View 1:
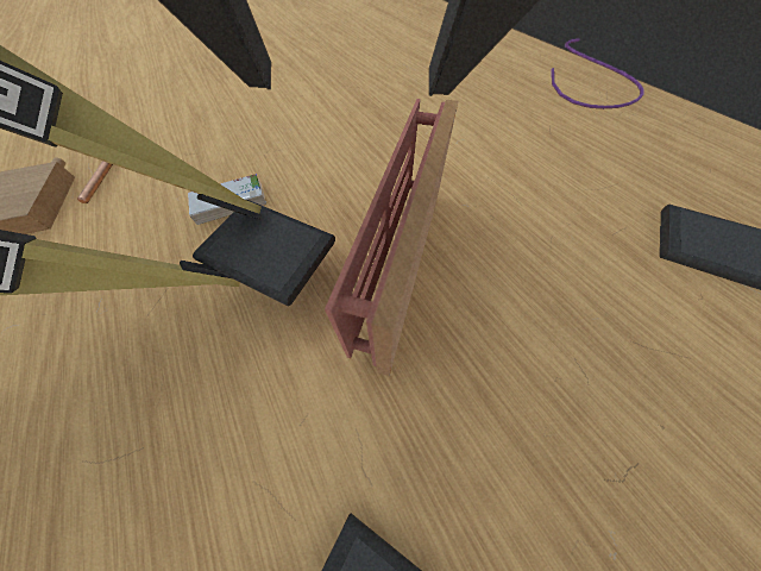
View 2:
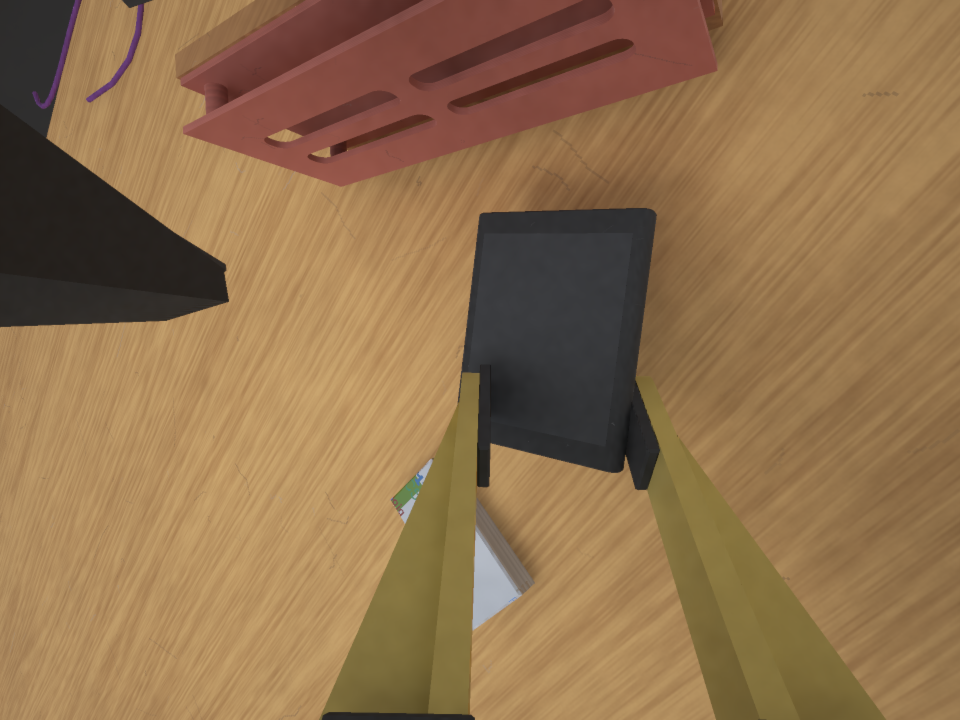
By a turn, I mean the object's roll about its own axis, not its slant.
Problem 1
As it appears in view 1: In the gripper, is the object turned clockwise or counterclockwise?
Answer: clockwise
